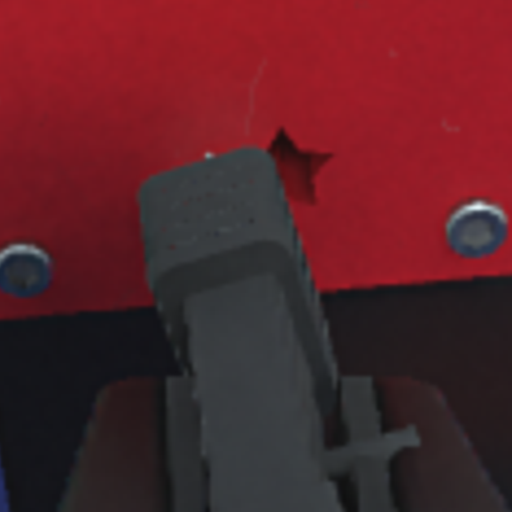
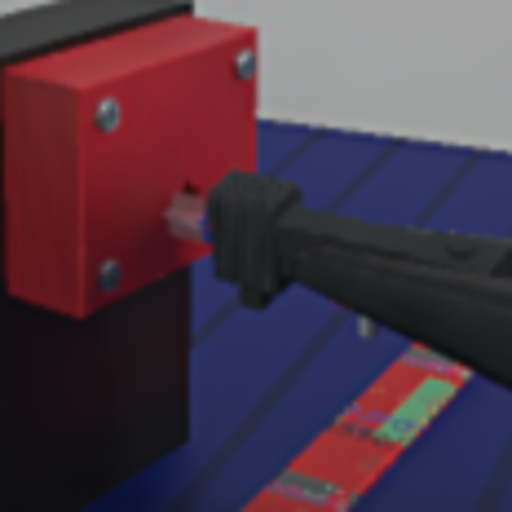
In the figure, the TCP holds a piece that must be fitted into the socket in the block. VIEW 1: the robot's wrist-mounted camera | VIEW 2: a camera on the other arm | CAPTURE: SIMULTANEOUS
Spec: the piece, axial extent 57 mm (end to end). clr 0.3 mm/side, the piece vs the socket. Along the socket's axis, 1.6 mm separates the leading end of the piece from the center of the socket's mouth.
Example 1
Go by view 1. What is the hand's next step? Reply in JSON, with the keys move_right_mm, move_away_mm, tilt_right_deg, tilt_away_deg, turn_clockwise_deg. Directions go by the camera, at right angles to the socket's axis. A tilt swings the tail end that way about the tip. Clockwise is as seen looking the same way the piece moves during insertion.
{"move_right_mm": 5.2, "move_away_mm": 0.1, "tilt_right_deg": -3, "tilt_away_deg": 0, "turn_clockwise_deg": 12}
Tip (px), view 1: (220, 188)
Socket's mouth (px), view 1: (284, 172)
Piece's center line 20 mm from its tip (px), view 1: (246, 331)
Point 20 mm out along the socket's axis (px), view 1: (302, 313)
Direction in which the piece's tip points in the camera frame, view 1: [-0.05, -0.55, 0.84]
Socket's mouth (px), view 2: (187, 201)
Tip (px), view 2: (176, 211)
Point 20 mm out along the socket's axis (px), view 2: (287, 228)
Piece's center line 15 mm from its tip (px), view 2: (253, 231)
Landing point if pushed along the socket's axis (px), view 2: (168, 209)
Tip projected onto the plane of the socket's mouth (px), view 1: (219, 179)

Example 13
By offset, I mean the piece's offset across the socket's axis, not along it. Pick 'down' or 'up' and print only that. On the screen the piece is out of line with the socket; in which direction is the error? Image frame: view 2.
down

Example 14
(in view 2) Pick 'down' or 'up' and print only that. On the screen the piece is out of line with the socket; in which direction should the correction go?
up
